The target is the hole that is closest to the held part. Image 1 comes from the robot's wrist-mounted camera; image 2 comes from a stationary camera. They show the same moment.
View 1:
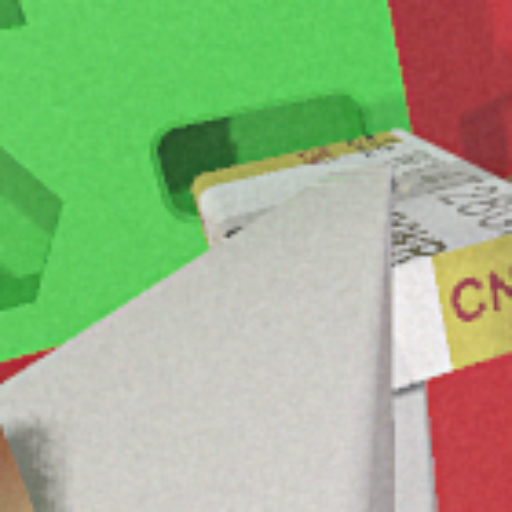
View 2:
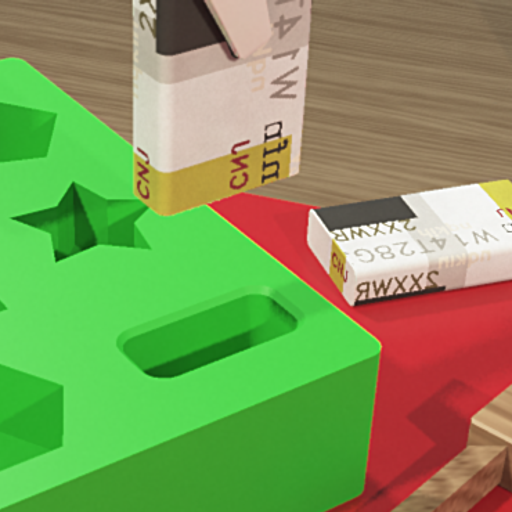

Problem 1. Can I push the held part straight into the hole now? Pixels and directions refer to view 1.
Yes. It's lined up and straight, so guide it straight in.
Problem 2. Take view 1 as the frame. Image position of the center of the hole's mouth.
(270, 154)
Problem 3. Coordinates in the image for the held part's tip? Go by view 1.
(311, 188)
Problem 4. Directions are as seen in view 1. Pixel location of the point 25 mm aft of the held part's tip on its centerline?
(338, 215)
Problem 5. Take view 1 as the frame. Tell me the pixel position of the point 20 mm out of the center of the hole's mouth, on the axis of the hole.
(283, 168)
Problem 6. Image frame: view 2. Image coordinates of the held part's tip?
(217, 182)
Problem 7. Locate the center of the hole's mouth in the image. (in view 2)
(211, 329)
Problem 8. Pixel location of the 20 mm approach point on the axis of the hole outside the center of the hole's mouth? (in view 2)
(213, 275)
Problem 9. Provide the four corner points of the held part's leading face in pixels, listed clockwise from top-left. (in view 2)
(131, 192), (267, 148), (301, 172), (162, 218)
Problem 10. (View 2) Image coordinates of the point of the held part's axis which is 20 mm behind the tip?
(219, 119)
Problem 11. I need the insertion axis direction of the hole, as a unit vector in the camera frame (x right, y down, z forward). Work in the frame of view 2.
[0.00, 0.81, 0.59]
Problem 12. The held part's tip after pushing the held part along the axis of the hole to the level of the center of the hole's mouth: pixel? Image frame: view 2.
(212, 327)
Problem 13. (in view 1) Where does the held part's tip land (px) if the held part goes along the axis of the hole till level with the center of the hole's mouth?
(272, 149)
